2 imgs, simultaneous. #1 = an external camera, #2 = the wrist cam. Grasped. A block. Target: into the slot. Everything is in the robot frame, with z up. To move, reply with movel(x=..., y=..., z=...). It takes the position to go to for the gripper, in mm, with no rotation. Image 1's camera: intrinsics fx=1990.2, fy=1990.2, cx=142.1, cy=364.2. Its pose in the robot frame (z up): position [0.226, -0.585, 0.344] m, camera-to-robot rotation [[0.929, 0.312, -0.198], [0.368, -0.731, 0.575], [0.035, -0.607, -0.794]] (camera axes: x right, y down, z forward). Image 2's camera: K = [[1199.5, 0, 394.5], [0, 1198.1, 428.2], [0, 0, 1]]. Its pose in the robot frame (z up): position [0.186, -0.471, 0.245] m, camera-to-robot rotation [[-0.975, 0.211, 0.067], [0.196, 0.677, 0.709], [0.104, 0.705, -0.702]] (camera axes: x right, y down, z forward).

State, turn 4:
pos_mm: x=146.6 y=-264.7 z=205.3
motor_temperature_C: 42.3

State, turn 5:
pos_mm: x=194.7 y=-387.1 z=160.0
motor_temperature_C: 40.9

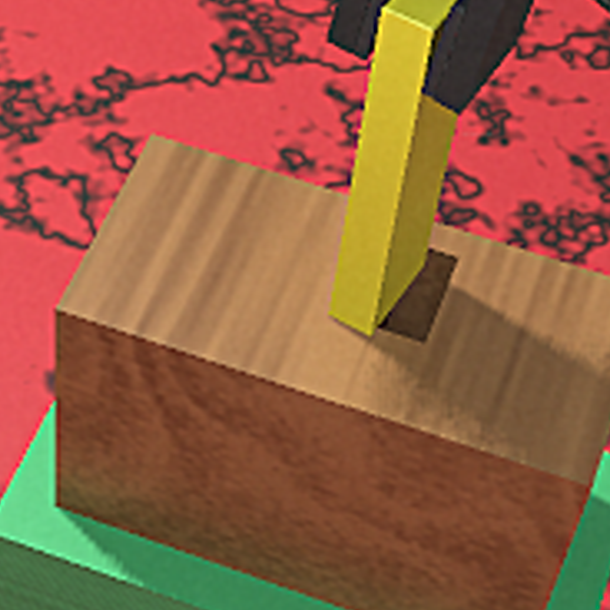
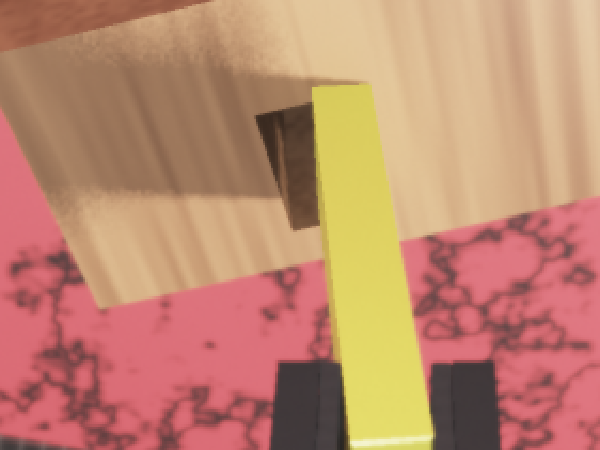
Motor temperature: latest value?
40.9 C
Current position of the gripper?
x=194.7 y=-387.1 z=160.0
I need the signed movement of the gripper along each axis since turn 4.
x=48.1 y=-122.4 z=-45.3
